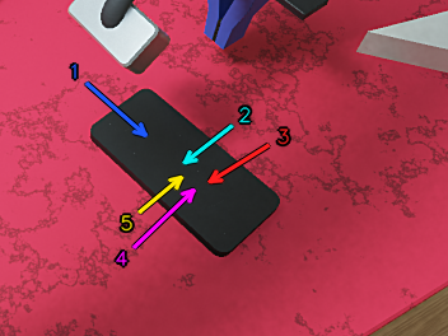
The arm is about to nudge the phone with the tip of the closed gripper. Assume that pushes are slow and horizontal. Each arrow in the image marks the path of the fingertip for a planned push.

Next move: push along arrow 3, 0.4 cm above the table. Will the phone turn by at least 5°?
Yes
